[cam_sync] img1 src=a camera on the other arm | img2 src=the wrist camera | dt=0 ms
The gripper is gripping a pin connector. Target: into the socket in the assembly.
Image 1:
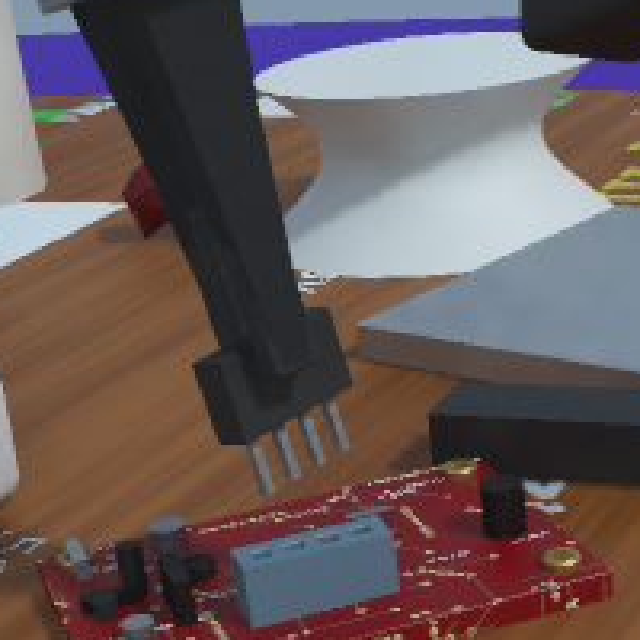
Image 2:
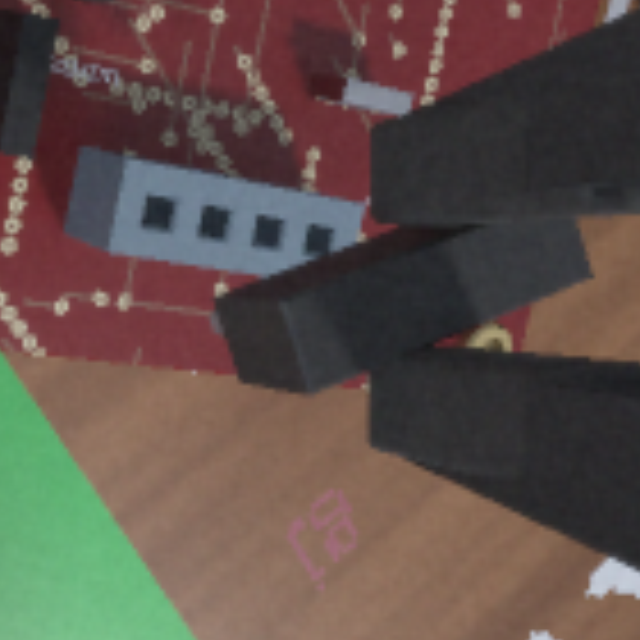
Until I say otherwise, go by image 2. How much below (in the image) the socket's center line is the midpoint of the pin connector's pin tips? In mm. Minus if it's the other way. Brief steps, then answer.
Leading end at (311, 286), socket at (243, 227)
Gap along the axis ≈ 12.1 mm
Pushed straight in, it lands at (236, 259)
Its miss has a component of 32.5 px toward the bottom of the picture
Scale that way ≈ 12.17 px/mm
Offset = 32.5 / 12.17 = 2.7 mm
Answer: +2.7
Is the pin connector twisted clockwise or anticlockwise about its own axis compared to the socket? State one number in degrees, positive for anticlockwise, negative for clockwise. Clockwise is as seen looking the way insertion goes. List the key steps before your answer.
Across its leading end, its midline runs from (308, 276) to (314, 295)
Matched to the socket, that would run from (312, 276) to (309, 296)
So it's rolled about 28° anticlockwise
Answer: +28
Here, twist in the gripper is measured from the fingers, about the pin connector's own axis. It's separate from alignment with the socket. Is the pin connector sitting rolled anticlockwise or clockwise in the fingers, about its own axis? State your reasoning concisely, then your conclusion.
Across its leading end, its midline runs from (308, 276) to (314, 295)
Square in the fingers, that would run from (311, 276) to (311, 296)
So it's rolled about 20° anticlockwise
Answer: anticlockwise
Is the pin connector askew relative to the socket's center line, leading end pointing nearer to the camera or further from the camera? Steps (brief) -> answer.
Leading end at (311, 286)
20 mm back along its center line: (440, 287)
If it were straight, that would be at (472, 344)
The difference has a component of 43.6 px nearer to the camera
At about 12.51 px/mm, that's 43.6 / 12.51 = 3.5 mm
Its tail end leans asin(3.5 / 20) = 10° that way, so its leading end points further from the camera
Answer: further
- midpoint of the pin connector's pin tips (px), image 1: (306, 471)
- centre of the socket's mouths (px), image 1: (311, 541)
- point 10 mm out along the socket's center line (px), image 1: (302, 478)
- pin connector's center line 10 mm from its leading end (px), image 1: (284, 405)
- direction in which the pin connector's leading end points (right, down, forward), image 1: [0.29, 0.92, 0.28]
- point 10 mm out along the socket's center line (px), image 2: (304, 246)
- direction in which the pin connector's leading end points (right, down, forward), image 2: [-0.41, 0.00, 0.91]
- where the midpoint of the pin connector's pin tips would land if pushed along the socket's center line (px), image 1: (316, 548)
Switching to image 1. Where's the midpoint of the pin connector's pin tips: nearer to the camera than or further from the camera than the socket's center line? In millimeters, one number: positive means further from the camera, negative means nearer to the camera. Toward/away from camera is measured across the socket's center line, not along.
-2.6
